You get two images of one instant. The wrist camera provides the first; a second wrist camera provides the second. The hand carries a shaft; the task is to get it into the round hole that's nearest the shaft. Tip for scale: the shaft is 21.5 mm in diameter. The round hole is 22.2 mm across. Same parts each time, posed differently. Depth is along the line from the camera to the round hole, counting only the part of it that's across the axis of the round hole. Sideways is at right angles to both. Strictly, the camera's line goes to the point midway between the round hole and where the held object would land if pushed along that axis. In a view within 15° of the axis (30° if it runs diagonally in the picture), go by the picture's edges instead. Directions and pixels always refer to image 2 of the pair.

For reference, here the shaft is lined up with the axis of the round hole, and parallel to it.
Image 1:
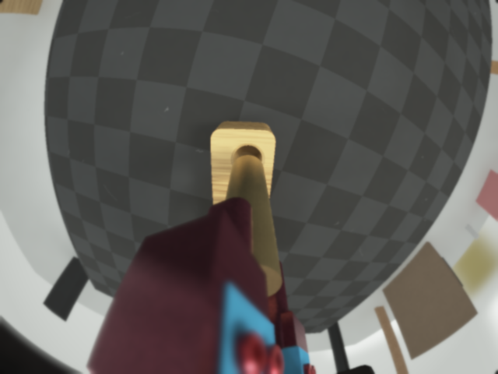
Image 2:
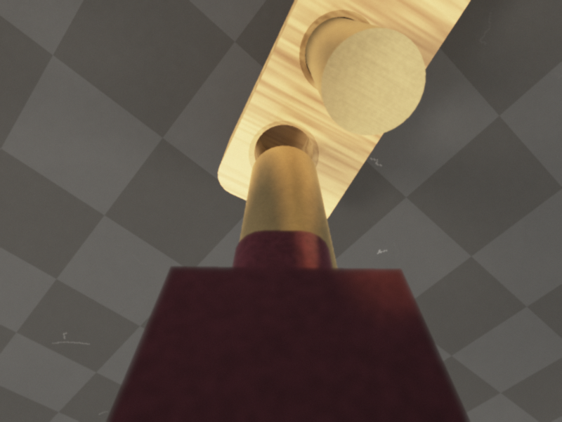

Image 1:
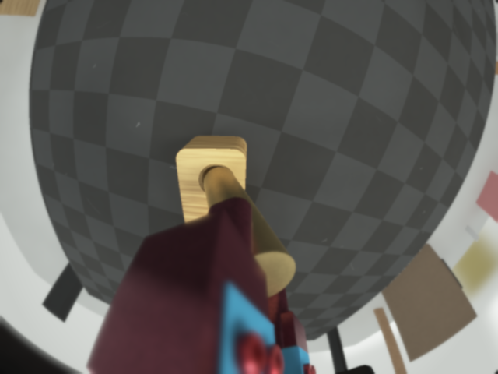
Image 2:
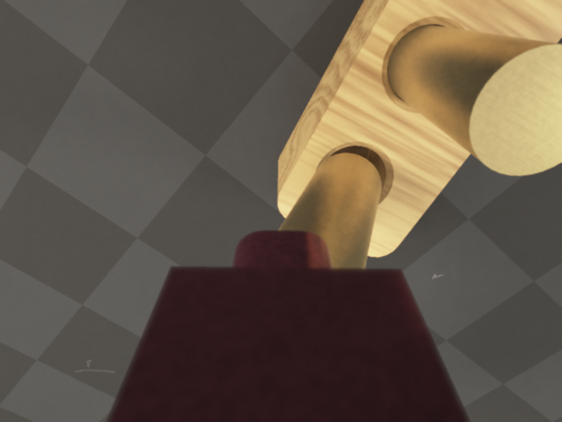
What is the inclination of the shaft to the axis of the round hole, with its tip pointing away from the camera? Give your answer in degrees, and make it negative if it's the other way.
+8
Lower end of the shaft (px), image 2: [346, 185]
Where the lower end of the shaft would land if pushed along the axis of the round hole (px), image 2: [344, 180]

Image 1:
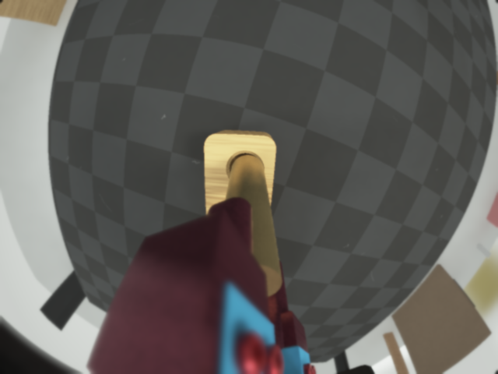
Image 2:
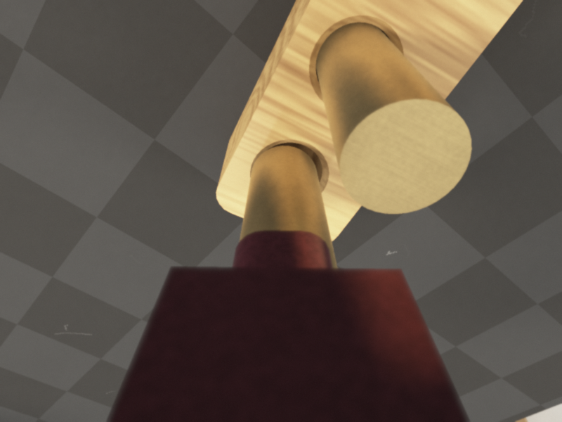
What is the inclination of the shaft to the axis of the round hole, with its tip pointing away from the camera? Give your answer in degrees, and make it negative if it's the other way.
+8
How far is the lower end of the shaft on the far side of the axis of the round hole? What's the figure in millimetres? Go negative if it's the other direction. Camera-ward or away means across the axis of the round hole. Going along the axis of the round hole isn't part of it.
-1
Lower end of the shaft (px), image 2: [284, 177]
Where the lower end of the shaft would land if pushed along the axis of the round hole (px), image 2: [284, 173]
